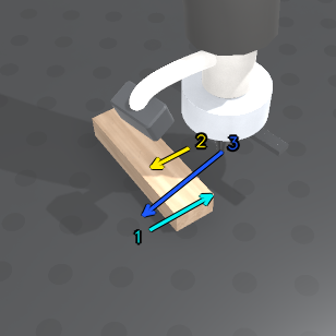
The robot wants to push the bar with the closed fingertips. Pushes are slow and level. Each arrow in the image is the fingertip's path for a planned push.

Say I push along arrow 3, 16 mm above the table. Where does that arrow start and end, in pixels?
From (221, 152) to (144, 214)

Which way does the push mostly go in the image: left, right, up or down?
left

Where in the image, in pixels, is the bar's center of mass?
(150, 163)

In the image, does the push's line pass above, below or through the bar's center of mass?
Below it

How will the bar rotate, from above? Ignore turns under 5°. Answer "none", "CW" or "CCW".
CW
